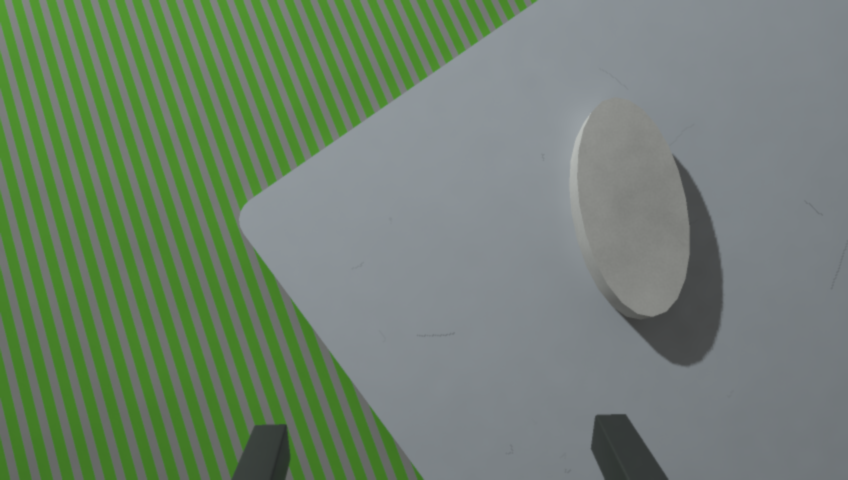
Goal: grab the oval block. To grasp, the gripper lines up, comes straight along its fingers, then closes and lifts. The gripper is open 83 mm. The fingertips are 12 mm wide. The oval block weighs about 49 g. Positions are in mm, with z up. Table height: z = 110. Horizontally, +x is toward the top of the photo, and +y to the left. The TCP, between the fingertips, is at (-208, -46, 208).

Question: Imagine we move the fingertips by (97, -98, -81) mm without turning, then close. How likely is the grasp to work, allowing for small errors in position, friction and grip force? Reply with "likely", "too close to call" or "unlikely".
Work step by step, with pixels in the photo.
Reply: Open fingertips: (552, 197) and (730, 194)
Their height above the table: 18 mm
Way in: clear.
Between the pads: nothing. They close 2 mm short of it.
Answer: unlikely

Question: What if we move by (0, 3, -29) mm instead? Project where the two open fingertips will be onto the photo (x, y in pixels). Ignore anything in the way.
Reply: (297, 431) and (554, 424)

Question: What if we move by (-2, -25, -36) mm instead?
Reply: (384, 436) and (629, 428)
